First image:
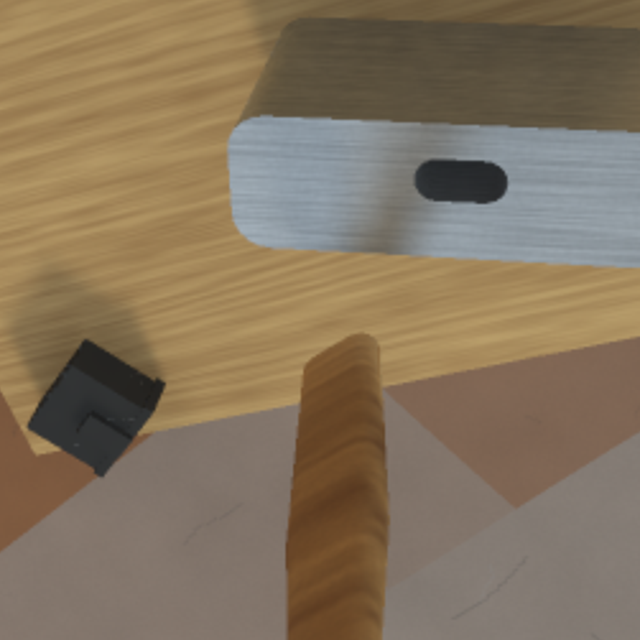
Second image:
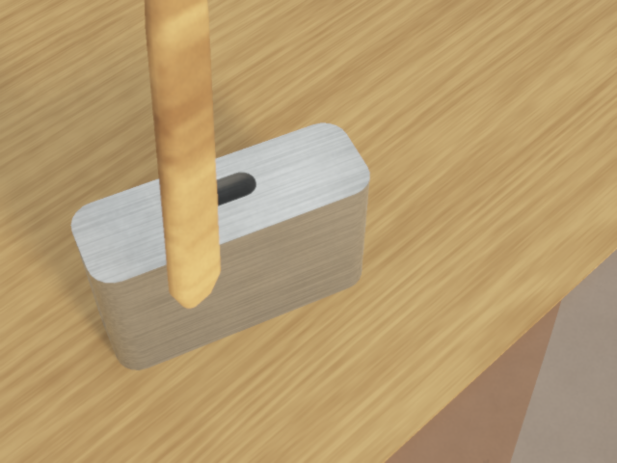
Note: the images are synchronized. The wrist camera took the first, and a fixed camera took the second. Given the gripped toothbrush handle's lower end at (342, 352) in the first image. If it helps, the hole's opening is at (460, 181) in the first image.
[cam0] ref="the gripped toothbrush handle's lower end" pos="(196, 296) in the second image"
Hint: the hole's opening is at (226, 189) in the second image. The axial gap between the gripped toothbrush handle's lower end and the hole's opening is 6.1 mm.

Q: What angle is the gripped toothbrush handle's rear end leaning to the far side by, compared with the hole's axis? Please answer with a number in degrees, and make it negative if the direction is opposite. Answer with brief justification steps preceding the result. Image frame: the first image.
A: If it were straight, the gripped toothbrush handle would be seen about 36° from end-on
It's seen about 20° from end-on
Its rear end leans 36 - 20 = 16° to the near side, so its leading end points to the far side
Answer: -16
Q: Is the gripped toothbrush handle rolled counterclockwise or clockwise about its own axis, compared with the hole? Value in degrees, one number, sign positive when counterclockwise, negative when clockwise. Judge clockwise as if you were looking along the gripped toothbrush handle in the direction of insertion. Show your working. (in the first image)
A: Across its leading end, its midline runs from (321, 364) to (363, 340)
Matched to the hole, that would run from (317, 352) to (366, 352)
So it's rolled about 31° counterclockwise
Answer: 31
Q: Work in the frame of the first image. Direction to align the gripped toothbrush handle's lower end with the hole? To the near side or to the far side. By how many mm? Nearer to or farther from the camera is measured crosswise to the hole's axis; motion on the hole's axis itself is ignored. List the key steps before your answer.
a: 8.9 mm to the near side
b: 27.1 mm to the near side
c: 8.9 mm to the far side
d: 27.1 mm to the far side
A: The first image: leading end at (342, 352), hole at (460, 181)
The second image: leading end at (196, 296), hole at (226, 189)
Let g be the gap along the axis, d the offset away from the first image's camera, and s the offset to the right in the first image
s ≈ -11.0 mm
In the first image it looks 26.1 mm out along the axis: 0.47 g + 0.88 d + 0.06 s = 26.1
In the second image it looks -18.7 mm out along the axis: 0.61 g - 0.79 d + 0.1 s = -18.7
Solving: g = 6.2 mm, d = 27.1 mm
Answer: b
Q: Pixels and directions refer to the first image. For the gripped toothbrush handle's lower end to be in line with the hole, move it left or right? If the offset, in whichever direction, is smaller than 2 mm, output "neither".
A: Right
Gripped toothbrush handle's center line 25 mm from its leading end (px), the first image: (340, 422)
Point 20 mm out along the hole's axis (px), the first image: (448, 258)
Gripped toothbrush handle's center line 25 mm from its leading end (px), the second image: (188, 183)
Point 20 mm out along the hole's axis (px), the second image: (219, 124)
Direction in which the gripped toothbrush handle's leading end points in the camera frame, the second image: [-0.02, 0.79, 0.62]
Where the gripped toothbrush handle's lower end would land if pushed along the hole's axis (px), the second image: (199, 313)
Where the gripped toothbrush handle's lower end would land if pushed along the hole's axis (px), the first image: (348, 328)
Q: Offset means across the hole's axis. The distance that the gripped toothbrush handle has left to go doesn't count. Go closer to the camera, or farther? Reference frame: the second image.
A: Farther.
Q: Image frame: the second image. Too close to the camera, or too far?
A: Too close.
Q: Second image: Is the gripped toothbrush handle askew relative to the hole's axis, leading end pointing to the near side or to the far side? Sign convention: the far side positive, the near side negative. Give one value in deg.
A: -17
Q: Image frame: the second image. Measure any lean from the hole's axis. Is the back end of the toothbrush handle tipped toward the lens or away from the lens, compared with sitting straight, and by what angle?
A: Away from the lens, 17°
